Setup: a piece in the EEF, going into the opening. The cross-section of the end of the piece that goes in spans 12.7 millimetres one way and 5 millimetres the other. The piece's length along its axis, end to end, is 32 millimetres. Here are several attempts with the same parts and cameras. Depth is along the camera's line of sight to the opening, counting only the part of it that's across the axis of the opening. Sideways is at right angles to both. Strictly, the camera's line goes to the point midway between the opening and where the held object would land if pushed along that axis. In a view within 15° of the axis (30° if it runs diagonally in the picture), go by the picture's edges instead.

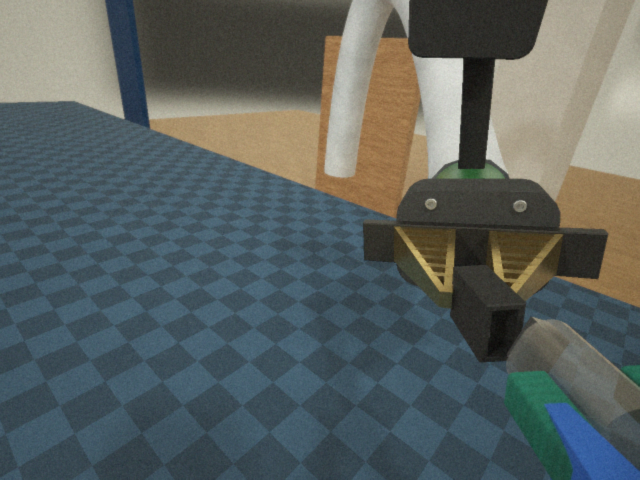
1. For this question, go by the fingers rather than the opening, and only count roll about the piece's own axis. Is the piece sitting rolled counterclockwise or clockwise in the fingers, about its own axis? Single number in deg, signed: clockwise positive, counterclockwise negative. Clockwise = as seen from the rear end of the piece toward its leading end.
23
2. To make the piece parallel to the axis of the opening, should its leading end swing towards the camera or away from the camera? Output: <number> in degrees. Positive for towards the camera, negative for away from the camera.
0
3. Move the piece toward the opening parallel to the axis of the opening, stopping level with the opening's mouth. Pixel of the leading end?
[521, 332]

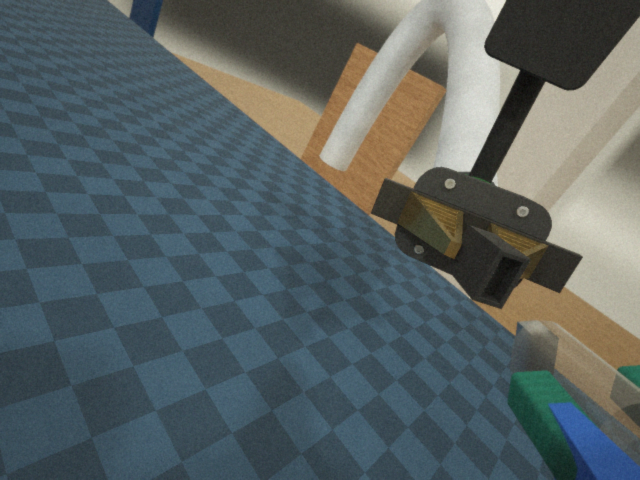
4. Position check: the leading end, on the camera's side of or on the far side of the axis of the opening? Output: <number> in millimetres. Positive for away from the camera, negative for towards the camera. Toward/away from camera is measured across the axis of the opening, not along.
3.0
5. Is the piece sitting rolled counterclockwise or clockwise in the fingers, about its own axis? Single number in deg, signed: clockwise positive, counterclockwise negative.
0
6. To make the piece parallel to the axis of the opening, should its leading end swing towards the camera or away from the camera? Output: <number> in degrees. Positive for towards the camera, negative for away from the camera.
1
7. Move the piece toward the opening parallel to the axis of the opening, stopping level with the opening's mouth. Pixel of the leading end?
[488, 301]

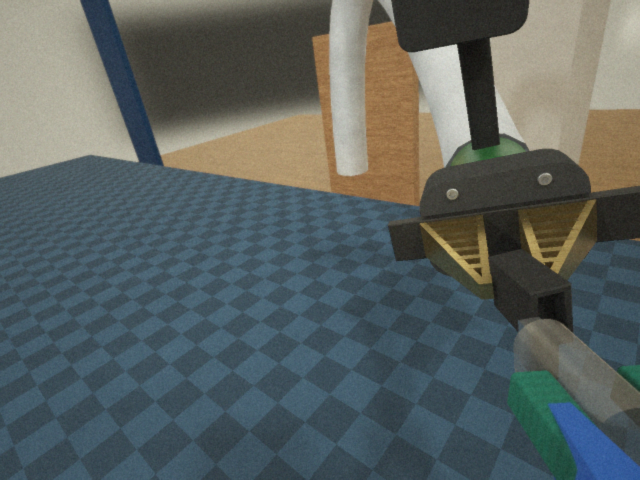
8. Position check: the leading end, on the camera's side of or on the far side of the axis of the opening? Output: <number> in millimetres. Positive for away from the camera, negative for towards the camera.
-2.2
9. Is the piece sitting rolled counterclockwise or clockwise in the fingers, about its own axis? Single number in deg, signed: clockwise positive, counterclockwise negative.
-8
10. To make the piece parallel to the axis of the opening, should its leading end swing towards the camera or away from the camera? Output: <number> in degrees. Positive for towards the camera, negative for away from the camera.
0
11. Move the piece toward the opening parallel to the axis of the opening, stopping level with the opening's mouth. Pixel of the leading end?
[523, 332]

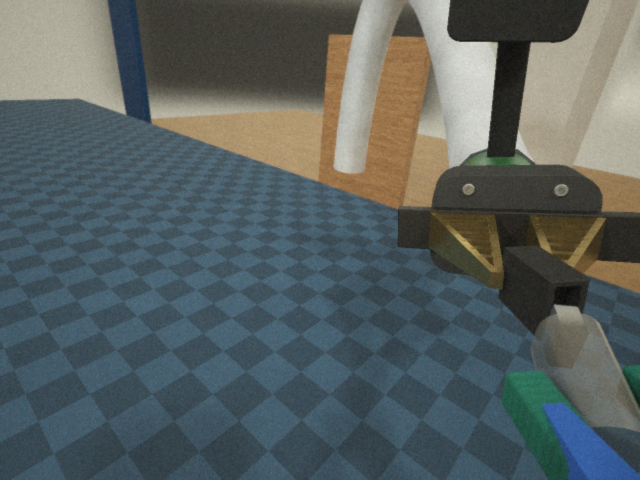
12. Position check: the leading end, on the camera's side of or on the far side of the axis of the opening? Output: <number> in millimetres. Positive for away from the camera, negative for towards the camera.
-3.2
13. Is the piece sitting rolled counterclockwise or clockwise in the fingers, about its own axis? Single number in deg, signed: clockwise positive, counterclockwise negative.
-2
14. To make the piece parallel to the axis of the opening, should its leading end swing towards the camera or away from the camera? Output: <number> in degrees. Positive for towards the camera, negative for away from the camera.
2
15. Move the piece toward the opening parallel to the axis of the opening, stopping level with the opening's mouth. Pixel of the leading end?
[547, 313]

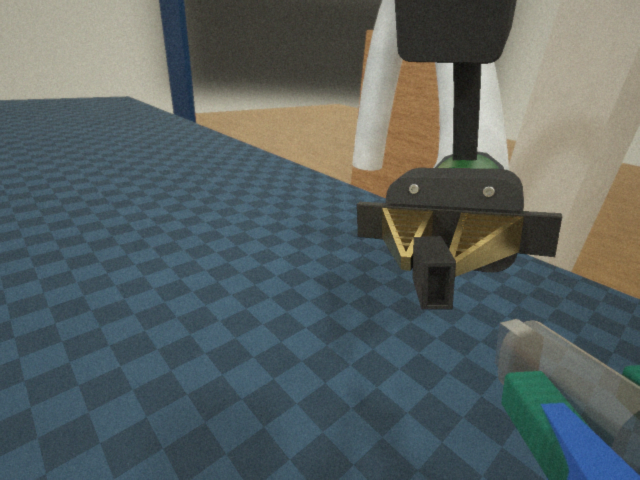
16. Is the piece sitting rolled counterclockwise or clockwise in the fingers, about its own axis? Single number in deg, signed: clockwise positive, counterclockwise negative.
0
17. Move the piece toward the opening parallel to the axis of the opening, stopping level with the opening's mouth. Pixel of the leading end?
[472, 286]
